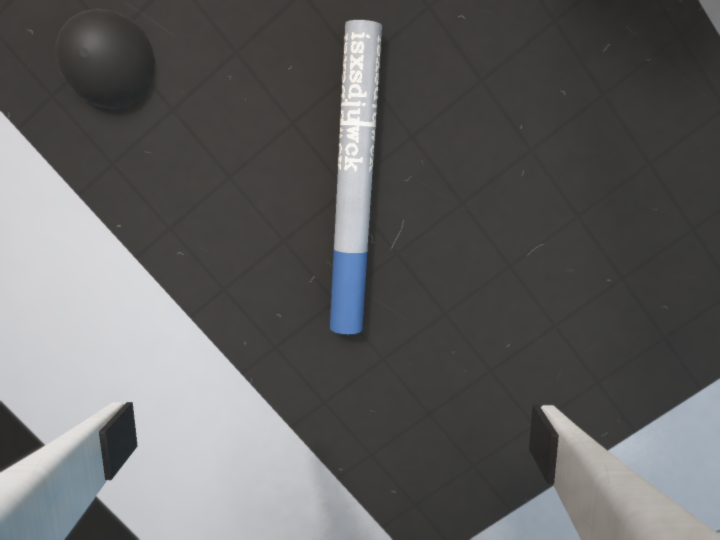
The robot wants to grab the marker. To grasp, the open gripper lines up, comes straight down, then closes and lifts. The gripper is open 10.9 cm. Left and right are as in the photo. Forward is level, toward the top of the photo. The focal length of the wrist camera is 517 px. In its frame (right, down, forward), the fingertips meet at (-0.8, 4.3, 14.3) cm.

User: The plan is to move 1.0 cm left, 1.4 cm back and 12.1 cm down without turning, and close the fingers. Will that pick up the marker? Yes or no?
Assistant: Yes

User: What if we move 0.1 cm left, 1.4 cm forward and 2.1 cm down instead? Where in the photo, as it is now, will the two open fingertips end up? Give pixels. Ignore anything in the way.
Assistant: (158, 348) and (509, 350)
